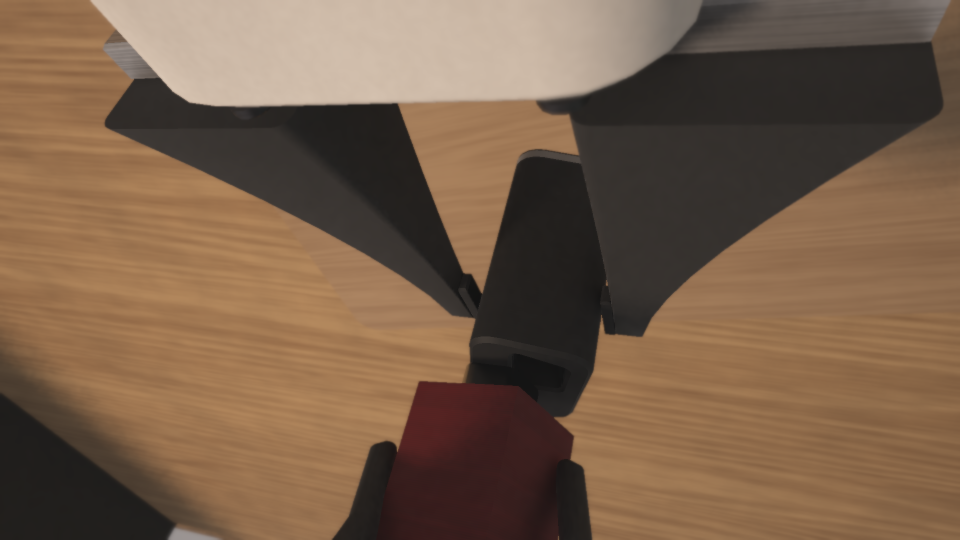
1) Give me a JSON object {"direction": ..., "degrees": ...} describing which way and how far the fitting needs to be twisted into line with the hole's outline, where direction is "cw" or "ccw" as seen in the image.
{"direction": "cw", "degrees": 29}
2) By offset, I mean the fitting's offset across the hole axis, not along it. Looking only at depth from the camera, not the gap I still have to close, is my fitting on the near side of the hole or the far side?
It's on the far side.
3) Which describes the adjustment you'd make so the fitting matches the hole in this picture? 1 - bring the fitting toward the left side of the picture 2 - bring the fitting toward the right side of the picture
2
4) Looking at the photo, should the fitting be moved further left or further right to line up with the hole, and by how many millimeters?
Further right, 6 mm
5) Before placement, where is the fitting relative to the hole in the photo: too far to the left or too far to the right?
It's too far to the left.
